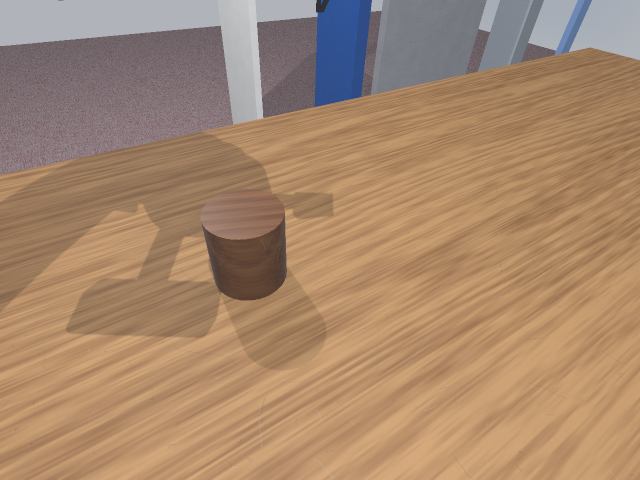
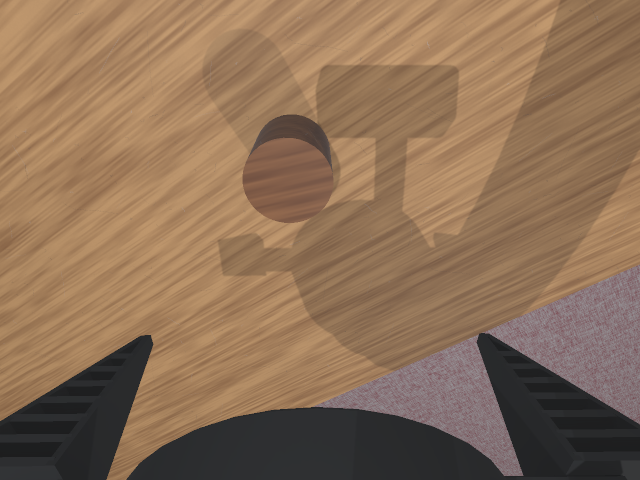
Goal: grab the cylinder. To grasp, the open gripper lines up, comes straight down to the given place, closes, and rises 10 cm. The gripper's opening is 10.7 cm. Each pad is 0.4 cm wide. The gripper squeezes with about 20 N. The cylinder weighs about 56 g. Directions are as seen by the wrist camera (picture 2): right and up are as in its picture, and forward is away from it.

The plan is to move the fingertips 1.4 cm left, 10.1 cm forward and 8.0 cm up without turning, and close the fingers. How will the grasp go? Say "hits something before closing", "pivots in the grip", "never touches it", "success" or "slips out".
success

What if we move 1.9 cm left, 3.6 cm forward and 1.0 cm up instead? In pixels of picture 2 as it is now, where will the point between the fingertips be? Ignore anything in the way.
(272, 292)

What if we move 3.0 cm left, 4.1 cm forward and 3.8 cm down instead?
(247, 403)

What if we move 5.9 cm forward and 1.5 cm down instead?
(317, 338)

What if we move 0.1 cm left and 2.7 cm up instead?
(312, 255)

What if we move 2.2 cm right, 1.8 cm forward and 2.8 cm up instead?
(375, 250)

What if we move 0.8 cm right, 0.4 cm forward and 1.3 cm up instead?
(340, 297)

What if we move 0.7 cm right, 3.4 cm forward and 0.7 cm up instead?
(333, 301)

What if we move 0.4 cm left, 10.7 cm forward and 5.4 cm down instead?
(311, 383)
